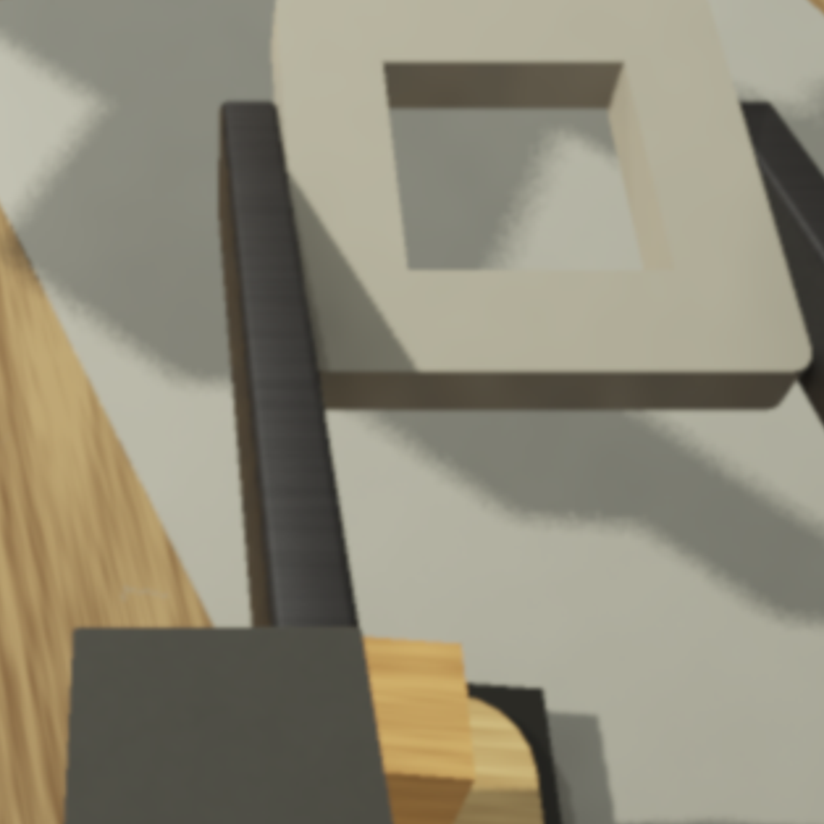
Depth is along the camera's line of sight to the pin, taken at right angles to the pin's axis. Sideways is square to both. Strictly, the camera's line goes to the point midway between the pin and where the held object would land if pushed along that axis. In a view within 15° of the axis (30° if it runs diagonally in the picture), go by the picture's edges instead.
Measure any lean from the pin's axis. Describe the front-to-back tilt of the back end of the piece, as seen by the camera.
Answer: Leaning toward the camera
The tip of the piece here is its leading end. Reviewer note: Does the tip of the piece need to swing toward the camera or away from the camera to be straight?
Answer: The tip needs to swing 9° toward the camera.
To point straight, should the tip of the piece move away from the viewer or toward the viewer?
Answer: toward
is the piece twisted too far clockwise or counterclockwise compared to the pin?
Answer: counterclockwise
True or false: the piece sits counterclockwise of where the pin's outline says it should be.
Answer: True.
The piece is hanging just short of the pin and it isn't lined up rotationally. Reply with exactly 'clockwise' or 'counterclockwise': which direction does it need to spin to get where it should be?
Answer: clockwise
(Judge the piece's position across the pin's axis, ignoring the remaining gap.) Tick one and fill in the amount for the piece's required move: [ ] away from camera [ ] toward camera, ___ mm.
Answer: Toward camera, 3.7 mm
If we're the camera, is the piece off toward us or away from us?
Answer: away from us
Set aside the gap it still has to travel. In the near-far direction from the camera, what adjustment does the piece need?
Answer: Move it nearer the camera.
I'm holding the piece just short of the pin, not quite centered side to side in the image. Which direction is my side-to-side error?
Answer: Leftward.
